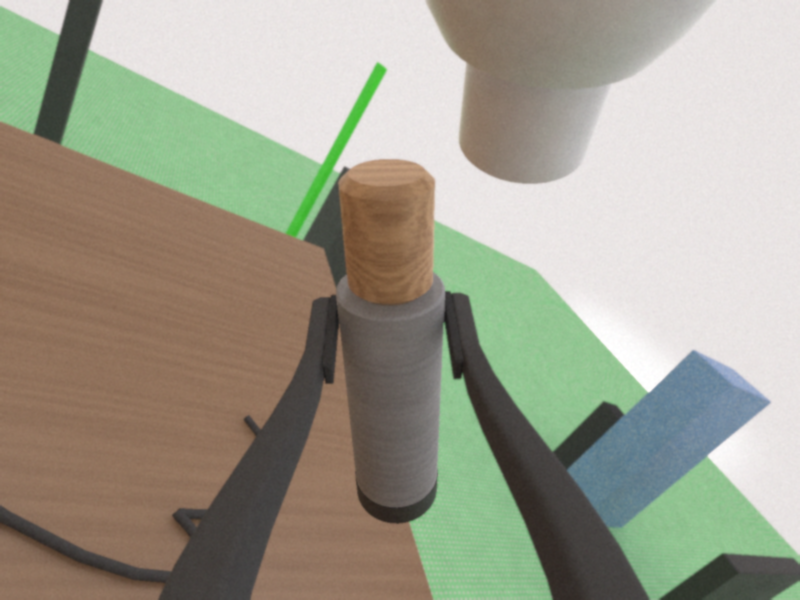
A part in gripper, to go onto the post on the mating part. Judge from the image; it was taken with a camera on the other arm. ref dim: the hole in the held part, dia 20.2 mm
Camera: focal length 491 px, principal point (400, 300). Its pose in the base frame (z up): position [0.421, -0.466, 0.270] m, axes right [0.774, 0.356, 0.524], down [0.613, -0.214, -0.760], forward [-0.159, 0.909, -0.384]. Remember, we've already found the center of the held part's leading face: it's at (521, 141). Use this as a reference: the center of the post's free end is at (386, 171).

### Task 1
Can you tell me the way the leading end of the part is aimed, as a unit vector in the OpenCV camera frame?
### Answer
[0.01, 0.56, 0.83]
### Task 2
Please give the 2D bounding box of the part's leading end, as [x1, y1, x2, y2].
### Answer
[458, 103, 585, 185]
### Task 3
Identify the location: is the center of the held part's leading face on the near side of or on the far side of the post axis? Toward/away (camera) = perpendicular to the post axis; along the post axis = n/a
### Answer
Far side
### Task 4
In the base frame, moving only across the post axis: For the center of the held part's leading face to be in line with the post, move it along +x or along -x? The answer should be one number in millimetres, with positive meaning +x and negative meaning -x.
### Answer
-19
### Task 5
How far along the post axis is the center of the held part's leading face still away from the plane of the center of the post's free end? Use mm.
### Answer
5 mm
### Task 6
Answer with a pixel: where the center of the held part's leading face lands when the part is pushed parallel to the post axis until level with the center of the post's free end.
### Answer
(518, 163)
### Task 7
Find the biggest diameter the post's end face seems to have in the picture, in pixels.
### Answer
77 px
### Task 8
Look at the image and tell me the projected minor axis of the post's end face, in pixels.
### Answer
27 px
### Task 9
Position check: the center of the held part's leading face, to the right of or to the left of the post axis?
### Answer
Right
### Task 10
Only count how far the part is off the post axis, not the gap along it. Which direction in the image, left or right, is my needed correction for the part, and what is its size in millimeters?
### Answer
Left, 26 mm
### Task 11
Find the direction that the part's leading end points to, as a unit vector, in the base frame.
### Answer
[0.22, 0.64, -0.74]
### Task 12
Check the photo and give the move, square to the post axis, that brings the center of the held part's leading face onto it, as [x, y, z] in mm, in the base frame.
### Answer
[-18.7, -12.0, -14.5]
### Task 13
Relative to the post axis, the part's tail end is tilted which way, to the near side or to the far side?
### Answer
Near side
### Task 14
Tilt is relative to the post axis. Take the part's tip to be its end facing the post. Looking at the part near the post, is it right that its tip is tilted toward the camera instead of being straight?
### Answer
No
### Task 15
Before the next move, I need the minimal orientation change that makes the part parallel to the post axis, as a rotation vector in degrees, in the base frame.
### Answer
[-16, -8, -11]
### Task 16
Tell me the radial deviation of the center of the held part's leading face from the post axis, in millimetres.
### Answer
27 mm
